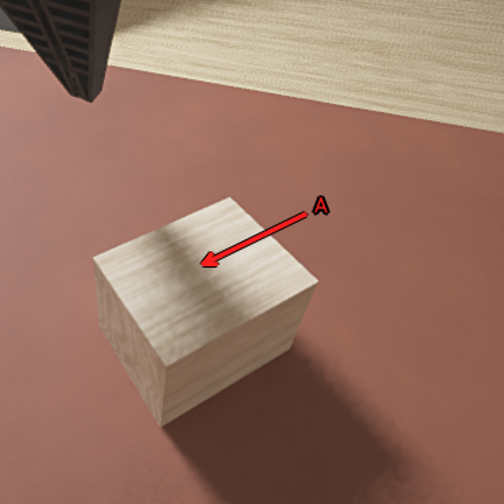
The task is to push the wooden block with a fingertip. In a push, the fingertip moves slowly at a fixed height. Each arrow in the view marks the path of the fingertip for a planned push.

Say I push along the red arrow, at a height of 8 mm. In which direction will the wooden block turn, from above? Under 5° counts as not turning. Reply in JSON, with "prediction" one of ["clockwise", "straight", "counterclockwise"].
{"prediction": "counterclockwise"}
